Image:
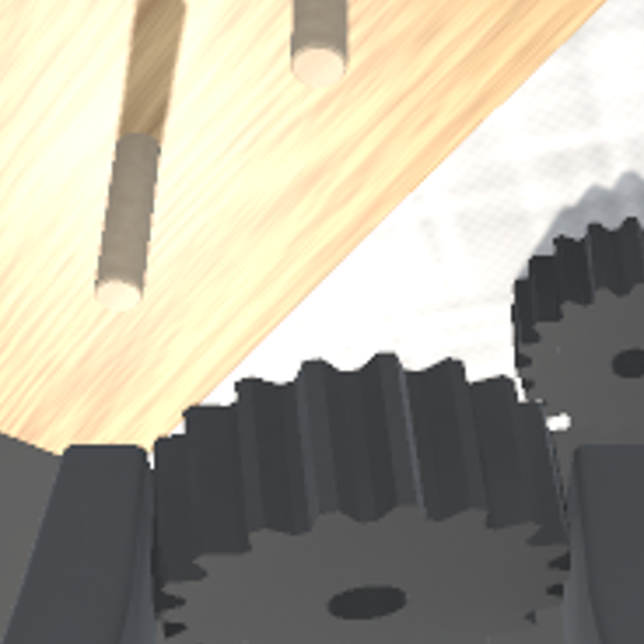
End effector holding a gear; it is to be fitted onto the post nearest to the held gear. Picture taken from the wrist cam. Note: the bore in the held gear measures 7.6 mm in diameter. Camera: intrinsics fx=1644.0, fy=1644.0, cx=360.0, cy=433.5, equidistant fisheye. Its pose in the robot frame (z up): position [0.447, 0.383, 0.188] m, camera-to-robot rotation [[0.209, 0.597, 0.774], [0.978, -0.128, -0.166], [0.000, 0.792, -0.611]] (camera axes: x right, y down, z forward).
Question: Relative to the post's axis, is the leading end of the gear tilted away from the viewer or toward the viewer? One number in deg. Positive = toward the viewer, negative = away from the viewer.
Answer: 8

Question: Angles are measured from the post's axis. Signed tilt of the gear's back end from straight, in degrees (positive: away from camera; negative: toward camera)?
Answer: +8°

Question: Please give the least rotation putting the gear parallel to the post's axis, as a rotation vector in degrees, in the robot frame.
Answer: [4, -10, 0]

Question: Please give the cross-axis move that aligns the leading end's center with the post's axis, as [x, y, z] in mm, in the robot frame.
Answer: [-8.0, -2.1, 0.0]

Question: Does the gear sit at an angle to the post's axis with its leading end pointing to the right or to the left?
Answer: Left

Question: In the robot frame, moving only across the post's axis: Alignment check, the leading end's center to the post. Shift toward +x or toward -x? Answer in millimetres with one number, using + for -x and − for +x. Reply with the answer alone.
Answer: 8.0

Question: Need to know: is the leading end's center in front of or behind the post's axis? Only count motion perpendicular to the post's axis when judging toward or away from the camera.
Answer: Behind

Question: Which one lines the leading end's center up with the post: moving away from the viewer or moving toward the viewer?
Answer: Toward

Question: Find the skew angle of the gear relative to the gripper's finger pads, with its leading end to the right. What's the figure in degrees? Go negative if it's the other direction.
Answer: -6

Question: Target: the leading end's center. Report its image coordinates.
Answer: (350, 462)

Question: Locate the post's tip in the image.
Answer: (318, 68)

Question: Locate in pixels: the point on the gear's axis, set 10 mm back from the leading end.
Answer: (361, 556)

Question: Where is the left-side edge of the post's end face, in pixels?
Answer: (293, 67)

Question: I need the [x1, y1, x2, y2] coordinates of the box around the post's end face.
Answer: [293, 48, 344, 87]

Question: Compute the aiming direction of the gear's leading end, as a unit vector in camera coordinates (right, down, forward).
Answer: [-0.11, -0.87, 0.48]

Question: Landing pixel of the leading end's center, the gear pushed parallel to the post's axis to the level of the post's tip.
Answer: (351, 117)

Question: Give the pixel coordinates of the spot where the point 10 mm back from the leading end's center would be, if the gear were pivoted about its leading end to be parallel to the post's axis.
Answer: (349, 549)

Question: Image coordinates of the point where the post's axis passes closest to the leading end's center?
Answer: (309, 414)
